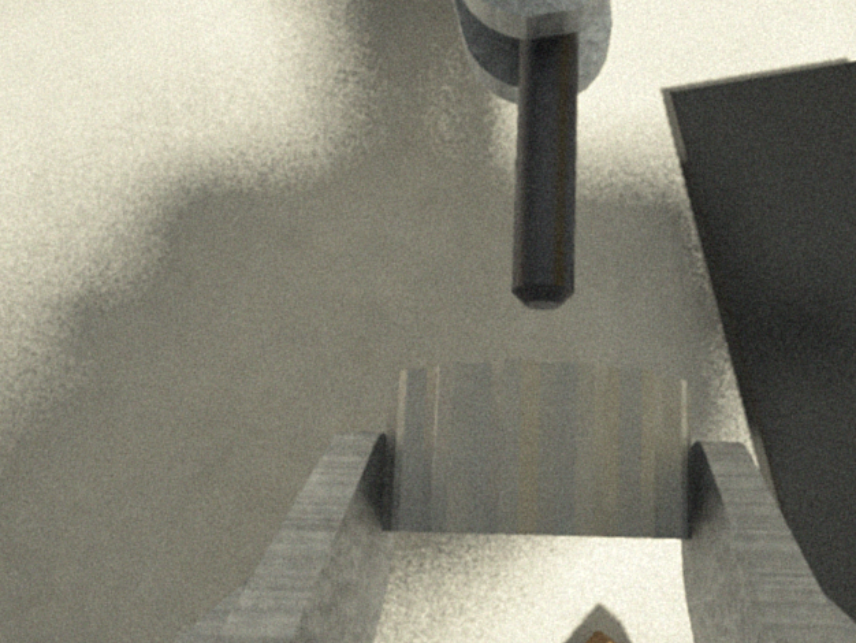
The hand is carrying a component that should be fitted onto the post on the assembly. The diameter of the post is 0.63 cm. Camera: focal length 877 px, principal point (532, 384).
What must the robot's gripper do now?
It's lined up and straight, so slide it straight on.
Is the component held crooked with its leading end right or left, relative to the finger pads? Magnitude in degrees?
0 deg
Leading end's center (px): (540, 388)
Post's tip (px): (542, 305)
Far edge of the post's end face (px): (542, 310)
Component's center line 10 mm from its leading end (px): (537, 490)
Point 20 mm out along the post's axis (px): (537, 506)
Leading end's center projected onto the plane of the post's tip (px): (542, 305)
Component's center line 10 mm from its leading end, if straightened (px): (537, 490)
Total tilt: 0 deg
